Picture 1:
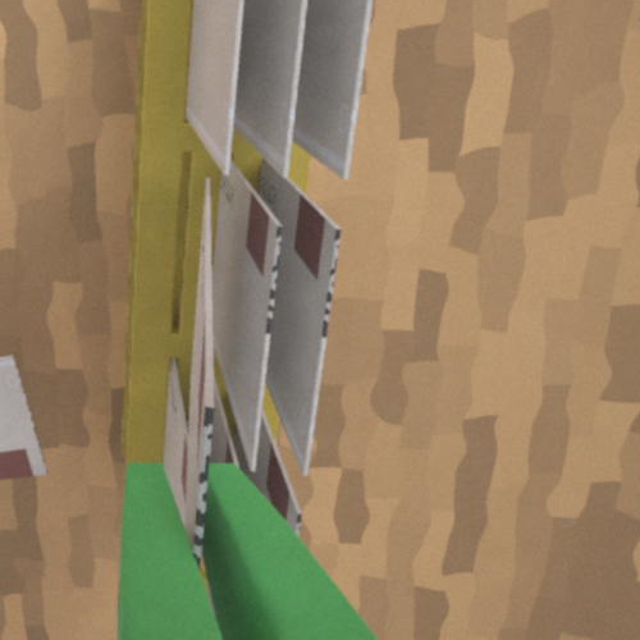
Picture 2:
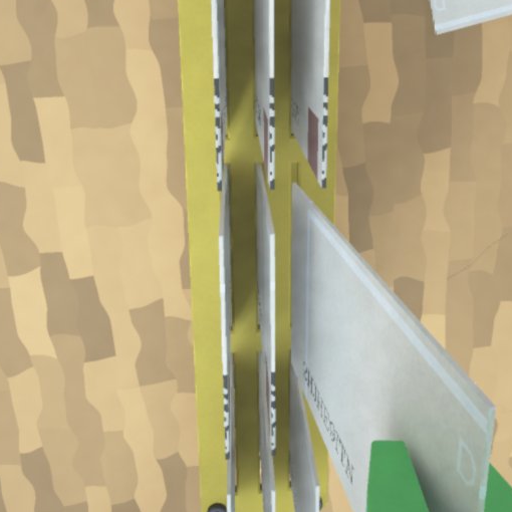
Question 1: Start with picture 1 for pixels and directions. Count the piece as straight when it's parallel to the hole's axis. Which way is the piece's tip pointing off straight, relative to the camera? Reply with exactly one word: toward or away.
away

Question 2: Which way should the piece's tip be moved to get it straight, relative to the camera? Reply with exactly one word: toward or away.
toward

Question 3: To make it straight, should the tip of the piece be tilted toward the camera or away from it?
The tip should be tilted 3° toward the camera.

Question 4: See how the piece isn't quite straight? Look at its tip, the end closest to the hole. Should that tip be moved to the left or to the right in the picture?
Left

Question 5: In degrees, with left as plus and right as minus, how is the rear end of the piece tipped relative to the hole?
+8°

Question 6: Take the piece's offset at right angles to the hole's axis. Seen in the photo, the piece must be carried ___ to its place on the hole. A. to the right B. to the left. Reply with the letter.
B

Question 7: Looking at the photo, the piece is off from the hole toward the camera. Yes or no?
No

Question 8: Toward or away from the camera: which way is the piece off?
Away from the camera

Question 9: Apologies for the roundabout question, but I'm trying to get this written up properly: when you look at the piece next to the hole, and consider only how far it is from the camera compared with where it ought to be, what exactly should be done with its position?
Move it closer to the camera
